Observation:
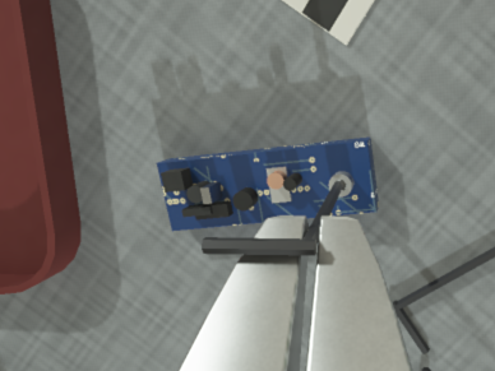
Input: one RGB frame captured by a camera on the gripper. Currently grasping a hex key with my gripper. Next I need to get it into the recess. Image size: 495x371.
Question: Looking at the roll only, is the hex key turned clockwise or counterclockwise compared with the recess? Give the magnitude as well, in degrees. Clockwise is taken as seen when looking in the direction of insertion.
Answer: Hard to tell from this view: somewhere between 14.0° clockwise and 14.0° counterclockwise. A closer look or another angle would help.
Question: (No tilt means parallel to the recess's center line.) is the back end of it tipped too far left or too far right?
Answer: right
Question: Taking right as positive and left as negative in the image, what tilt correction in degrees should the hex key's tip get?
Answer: 3.4°
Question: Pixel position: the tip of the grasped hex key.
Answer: (337,186)
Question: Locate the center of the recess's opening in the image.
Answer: (340,185)
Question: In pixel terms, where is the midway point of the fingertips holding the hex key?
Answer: (315,222)
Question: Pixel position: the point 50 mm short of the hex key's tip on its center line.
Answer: (311,237)
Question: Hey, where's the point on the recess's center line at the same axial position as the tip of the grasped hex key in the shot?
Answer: (339,186)
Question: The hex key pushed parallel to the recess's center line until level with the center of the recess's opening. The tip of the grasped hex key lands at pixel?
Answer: (338,185)
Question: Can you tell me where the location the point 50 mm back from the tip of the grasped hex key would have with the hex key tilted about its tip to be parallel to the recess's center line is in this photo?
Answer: (297,238)
